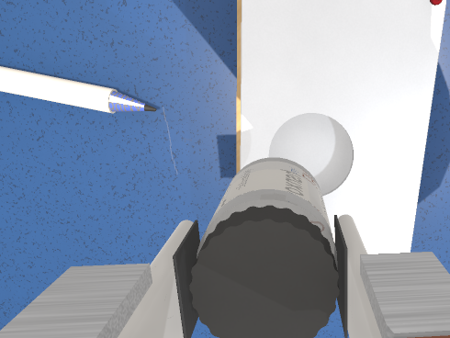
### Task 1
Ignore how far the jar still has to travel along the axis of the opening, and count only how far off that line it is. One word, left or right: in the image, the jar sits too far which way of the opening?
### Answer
left
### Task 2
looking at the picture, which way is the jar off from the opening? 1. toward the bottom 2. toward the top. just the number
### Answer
1
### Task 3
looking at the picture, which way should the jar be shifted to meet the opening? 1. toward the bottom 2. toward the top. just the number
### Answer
2
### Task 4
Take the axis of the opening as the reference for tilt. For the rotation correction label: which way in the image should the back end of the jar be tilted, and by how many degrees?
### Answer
Right, 3.7°
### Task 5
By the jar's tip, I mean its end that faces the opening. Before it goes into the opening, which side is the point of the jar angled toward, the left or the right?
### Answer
It's angled toward the right.
